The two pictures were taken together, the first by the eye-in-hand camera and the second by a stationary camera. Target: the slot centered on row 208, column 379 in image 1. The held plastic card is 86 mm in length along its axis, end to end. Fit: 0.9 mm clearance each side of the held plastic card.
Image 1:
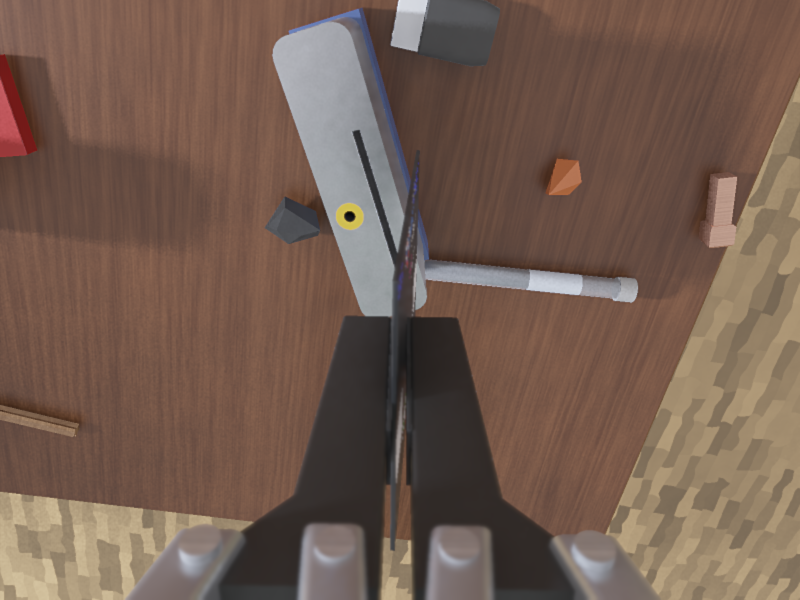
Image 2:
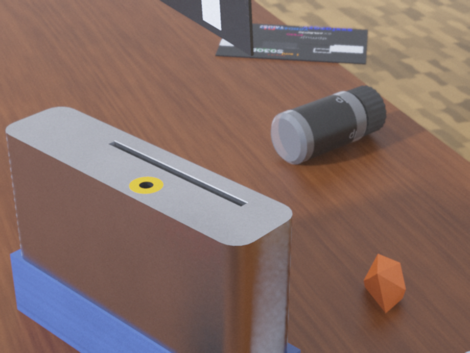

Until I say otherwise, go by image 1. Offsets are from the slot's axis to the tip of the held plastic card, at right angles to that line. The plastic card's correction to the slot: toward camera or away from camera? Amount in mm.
Away from camera, 3.5 mm.
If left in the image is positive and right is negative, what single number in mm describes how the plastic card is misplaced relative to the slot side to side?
-11.8 mm
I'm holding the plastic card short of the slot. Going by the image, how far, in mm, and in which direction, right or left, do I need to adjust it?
11.8 mm, left
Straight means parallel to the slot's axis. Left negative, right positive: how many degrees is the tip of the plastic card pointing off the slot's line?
3.3°
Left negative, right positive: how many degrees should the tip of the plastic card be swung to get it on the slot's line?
-3.3°
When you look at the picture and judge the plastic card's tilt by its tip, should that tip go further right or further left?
The tip should go further left.
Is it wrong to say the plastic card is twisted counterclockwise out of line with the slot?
Yes
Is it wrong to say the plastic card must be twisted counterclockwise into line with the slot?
No
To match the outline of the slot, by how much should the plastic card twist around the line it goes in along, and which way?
Anticlockwise, 16.6°.
